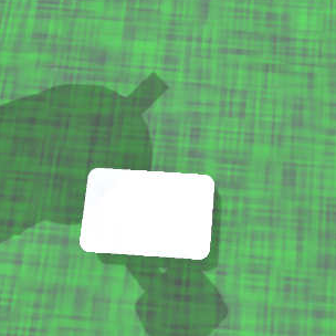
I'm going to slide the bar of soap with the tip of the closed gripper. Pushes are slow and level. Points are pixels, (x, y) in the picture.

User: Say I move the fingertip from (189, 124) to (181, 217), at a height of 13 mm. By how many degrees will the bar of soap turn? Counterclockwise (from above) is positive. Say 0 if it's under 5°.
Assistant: -35
